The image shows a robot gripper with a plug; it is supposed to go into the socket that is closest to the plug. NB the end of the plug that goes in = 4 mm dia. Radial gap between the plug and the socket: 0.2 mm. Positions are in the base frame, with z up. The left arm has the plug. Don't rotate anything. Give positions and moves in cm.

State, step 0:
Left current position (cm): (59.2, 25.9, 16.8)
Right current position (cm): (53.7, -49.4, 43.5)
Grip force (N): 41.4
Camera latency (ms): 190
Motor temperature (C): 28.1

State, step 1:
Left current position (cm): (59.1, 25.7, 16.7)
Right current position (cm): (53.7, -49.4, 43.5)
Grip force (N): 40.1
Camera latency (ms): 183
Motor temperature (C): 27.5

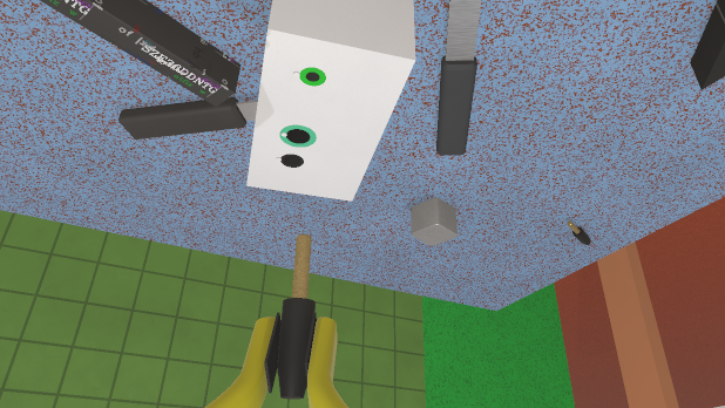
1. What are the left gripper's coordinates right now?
(59.1, 25.7, 16.7)
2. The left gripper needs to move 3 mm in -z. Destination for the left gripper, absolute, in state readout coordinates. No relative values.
(59.1, 25.7, 16.4)
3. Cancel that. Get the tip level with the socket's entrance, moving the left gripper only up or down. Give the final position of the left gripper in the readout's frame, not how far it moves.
(59.1, 25.7, 11.3)
